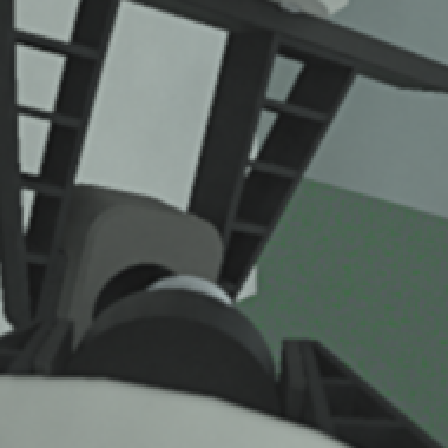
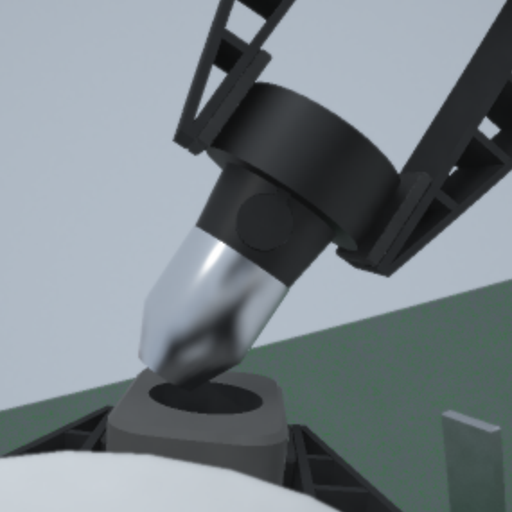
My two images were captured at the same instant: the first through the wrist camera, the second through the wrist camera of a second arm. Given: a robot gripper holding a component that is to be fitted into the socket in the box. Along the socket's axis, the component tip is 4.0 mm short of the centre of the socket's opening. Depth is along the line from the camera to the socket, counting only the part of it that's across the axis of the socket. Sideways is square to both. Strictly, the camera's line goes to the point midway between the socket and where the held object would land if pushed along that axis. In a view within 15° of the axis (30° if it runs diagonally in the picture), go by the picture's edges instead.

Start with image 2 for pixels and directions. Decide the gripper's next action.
Tilt the component's back end 29° left and 4° to the near side, pivoting on its leading end. Shift the component 0.7 cm right and 0.2 cm to the far side. Then guide it straight in.
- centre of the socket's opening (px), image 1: (141, 314)
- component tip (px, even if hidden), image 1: (187, 313)
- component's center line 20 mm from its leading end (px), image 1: (180, 351)
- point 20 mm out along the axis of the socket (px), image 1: (189, 351)
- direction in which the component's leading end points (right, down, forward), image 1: [0.02, -0.16, 0.99]
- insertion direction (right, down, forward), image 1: [-0.47, -0.17, 0.87]
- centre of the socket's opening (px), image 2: (206, 396)
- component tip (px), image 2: (165, 372)
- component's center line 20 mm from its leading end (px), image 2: (232, 272)
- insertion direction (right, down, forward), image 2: [-0.09, 0.98, 0.15]
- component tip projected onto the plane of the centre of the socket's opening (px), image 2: (163, 395)
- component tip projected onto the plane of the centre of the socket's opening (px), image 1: (178, 307)

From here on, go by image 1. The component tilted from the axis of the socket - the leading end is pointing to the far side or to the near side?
far side

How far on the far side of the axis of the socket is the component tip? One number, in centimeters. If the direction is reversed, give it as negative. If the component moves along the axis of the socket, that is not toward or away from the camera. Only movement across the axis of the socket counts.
+0.5

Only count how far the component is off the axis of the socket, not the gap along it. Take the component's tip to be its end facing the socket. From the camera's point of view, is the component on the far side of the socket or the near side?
The far side
